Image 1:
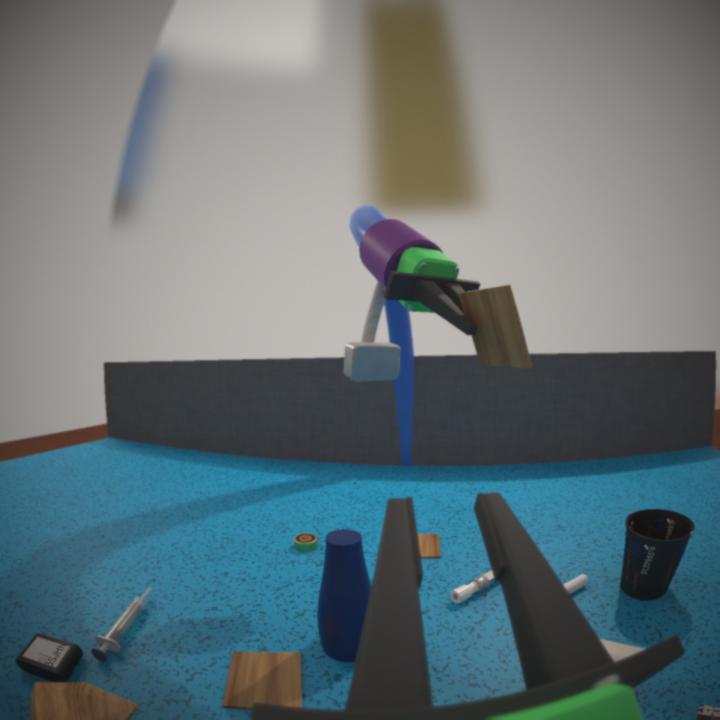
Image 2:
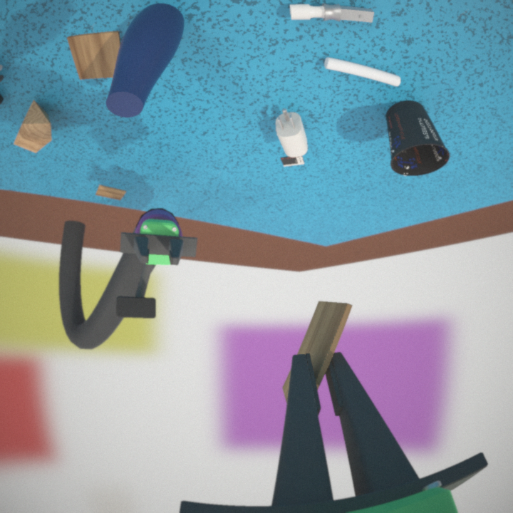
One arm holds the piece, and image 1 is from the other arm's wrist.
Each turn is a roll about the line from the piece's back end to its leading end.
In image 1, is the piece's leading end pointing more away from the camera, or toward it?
toward
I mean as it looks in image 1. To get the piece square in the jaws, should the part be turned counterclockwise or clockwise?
clockwise
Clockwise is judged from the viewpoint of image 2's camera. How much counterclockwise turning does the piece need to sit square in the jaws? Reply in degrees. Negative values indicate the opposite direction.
22
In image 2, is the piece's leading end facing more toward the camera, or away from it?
away
